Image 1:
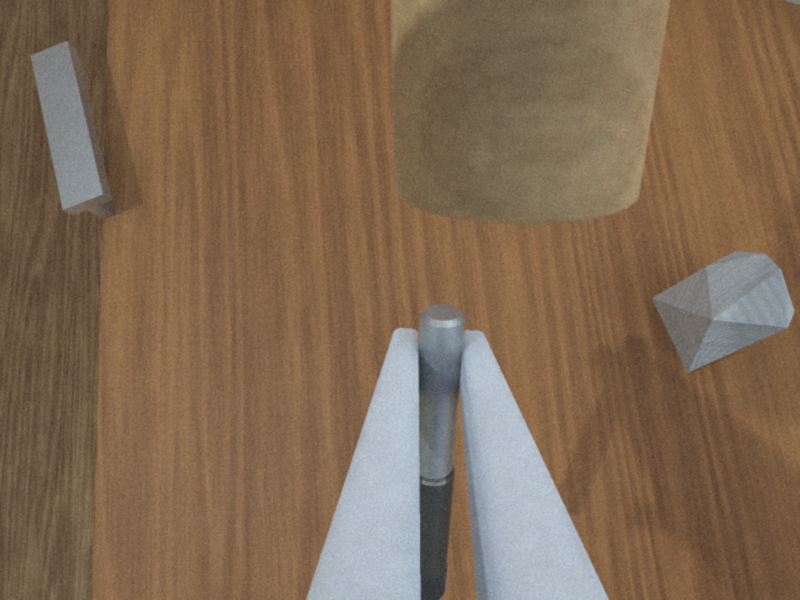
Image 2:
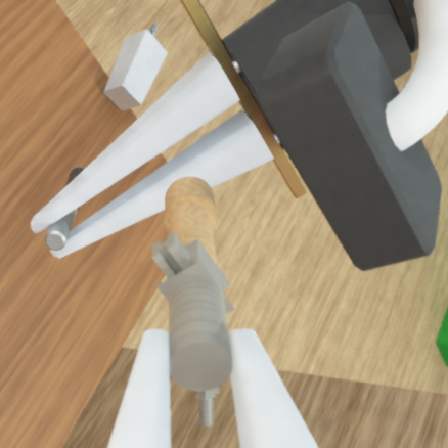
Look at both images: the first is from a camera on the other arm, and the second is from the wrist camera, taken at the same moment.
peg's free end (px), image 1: (442, 312)
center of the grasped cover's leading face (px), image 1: (512, 190)
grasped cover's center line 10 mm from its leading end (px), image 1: (522, 39)
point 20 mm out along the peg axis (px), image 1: (448, 224)
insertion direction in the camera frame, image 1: [-0.02, 0.89, 0.45]
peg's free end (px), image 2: (54, 241)
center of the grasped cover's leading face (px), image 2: (189, 199)
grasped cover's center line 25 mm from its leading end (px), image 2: (191, 232)
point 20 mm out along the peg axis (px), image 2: (47, 261)
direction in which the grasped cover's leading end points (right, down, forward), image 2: [0.02, -0.56, 0.83]
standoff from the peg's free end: 46.4 mm
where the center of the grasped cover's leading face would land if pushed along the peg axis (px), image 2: (185, 158)
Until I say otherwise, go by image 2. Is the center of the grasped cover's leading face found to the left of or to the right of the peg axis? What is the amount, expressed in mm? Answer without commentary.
right, 48.5 mm
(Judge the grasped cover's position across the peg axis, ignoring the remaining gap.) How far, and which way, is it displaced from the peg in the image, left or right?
48.5 mm right
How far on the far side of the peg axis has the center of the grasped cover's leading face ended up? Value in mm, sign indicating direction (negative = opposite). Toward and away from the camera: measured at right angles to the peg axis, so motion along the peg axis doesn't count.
-49.8
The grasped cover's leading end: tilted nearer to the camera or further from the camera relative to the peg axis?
nearer
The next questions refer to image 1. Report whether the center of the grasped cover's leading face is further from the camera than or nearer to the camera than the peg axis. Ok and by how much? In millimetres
nearer, 69.2 mm
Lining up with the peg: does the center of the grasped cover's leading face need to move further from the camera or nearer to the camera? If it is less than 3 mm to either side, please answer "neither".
further
